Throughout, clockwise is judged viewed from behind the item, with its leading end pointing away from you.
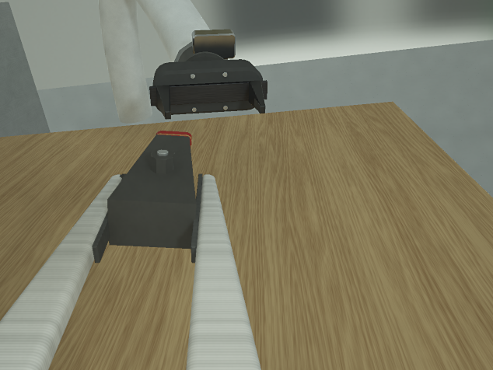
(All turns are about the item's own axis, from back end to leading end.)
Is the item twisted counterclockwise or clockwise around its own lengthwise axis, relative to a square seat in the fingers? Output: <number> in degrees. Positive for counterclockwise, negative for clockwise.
-4
